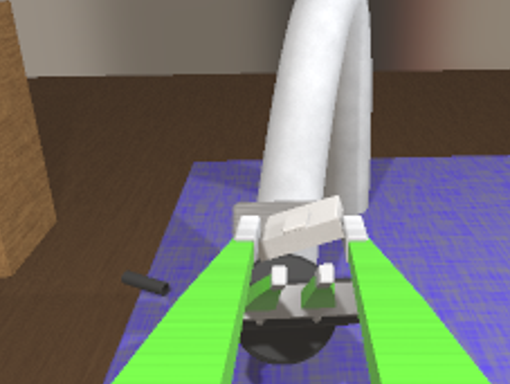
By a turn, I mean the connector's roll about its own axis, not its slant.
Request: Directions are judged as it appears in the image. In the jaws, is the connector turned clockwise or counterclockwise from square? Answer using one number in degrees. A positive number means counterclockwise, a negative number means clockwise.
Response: 20
